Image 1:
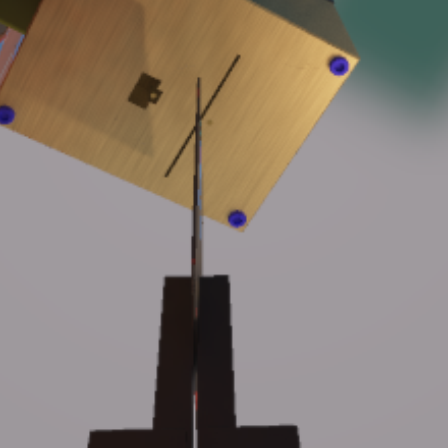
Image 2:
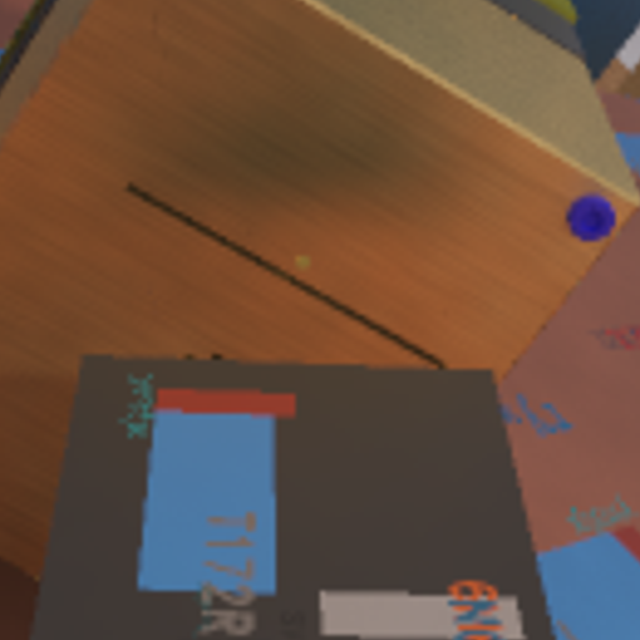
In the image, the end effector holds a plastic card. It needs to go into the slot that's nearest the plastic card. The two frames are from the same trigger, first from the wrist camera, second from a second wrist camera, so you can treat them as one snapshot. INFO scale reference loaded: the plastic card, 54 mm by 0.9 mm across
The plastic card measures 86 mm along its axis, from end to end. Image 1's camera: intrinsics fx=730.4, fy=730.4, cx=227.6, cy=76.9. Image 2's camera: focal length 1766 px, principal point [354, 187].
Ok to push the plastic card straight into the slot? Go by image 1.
No. Turn the plastic card 29° clockwise, as seen from its tail end. Then push it straight in.
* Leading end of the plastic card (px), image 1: [200, 153]
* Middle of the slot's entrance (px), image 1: [201, 118]
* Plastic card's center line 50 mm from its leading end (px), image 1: [198, 255]
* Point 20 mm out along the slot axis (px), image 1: [200, 146]
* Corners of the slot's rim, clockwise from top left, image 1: [236, 56], [239, 58], [168, 175], [165, 174]
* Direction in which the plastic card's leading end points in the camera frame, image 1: [-0.02, -0.43, 0.90]
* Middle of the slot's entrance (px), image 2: [290, 279]
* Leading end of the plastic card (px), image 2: [289, 364]
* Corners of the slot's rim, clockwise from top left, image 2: [135, 186], [442, 360], [437, 367], [131, 193]
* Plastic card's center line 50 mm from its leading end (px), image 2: [296, 604]
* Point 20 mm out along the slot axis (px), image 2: [289, 347]
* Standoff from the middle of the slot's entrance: 24.3 mm
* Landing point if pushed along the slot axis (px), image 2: [290, 279]
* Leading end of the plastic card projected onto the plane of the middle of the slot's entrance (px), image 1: [200, 117]
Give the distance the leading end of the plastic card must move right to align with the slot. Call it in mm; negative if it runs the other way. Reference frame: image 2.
0.1
